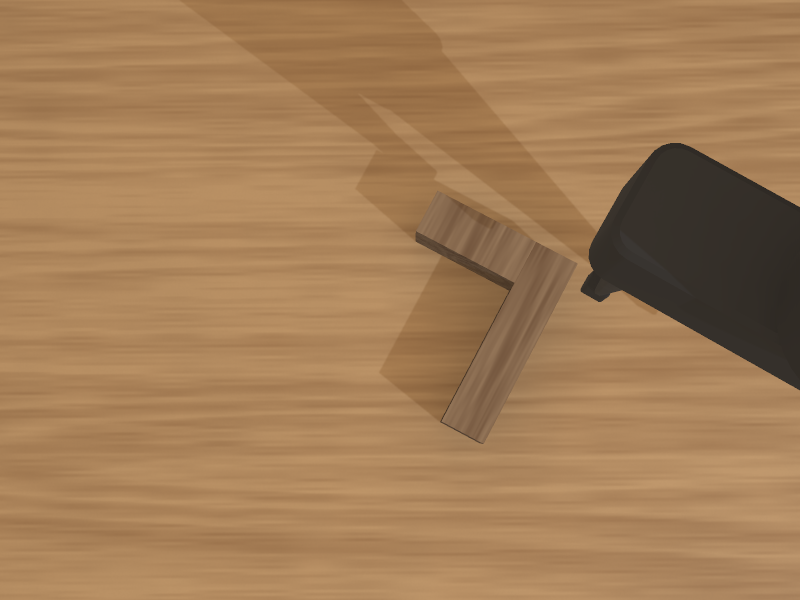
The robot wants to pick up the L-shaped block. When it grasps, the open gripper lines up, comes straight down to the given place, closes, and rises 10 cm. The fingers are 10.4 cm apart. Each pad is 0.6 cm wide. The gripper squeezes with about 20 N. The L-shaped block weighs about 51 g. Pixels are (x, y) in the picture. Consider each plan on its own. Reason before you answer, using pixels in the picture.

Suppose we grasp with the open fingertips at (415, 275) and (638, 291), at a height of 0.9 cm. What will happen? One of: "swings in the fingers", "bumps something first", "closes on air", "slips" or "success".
Way in: clear.
The fingers overlap it by 2.0 cm from their tips.
Width at the pads: 3.7 cm
Once gripped, the pads press on it about 25° from head-on.
Weight: about 51 g
Center of mass: (495, 307), 1.7 cm horizontally from the middle of where it's gripped
The pads can hold that.
Answer: success

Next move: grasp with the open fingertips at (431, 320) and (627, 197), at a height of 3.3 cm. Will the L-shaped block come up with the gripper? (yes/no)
Way in: clear.
Between the pads: nothing. They close 0.4 cm short of it.
Answer: no
